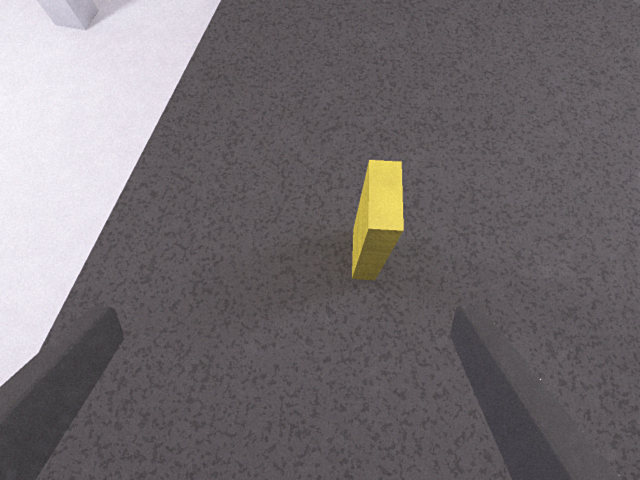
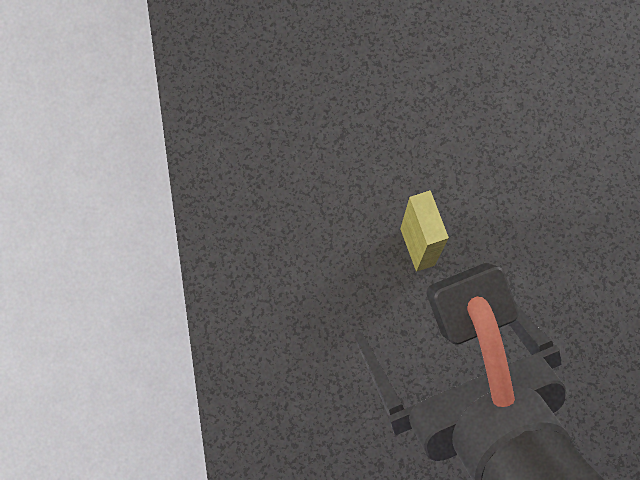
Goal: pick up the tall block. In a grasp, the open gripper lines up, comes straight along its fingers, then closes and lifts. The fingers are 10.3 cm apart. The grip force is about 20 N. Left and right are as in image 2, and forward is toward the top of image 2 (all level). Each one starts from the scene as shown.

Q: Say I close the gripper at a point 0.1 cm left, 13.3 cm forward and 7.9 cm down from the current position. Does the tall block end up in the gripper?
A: Yes.

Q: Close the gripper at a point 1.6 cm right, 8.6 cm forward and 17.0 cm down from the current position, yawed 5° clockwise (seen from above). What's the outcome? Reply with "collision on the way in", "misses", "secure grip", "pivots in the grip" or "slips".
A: collision on the way in

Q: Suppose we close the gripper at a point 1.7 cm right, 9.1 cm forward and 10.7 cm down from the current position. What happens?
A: It's held firmly, and lifts cleanly.

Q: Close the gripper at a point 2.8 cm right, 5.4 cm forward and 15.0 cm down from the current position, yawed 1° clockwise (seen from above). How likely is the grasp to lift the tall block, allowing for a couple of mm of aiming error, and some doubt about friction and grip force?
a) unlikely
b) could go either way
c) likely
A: a

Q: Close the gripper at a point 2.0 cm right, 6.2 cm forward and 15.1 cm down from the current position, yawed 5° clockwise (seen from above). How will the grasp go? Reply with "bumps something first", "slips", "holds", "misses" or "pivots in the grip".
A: misses

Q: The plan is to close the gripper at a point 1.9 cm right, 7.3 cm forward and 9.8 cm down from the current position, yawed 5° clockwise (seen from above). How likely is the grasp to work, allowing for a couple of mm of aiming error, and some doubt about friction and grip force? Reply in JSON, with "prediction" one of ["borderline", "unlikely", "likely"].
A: {"prediction": "borderline"}

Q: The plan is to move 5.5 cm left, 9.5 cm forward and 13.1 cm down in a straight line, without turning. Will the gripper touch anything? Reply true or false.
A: true

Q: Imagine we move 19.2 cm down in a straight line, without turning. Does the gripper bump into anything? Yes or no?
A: Yes
